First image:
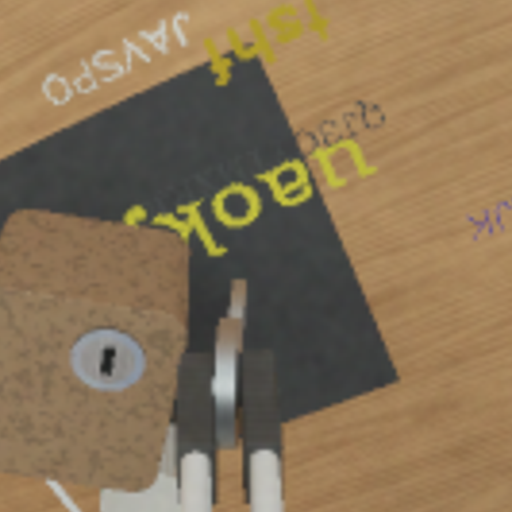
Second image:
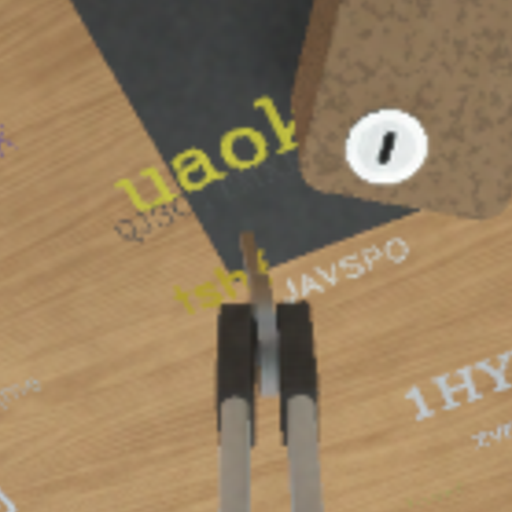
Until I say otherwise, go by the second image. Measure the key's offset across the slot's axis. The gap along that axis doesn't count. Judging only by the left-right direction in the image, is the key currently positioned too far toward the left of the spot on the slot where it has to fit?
Yes
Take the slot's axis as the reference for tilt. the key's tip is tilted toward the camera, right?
yes
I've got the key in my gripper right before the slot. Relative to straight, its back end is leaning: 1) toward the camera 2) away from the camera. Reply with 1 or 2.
2
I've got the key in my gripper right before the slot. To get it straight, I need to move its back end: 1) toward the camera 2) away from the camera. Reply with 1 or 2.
1
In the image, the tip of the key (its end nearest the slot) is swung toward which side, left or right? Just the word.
left
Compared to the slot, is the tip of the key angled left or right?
Left.
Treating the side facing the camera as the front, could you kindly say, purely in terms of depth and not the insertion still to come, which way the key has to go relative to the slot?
Toward the front
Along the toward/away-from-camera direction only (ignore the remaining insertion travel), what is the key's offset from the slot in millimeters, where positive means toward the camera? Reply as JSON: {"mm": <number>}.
{"mm": -17.9}
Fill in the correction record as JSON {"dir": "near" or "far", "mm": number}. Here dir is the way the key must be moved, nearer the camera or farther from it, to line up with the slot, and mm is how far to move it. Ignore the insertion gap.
{"dir": "near", "mm": 17.9}
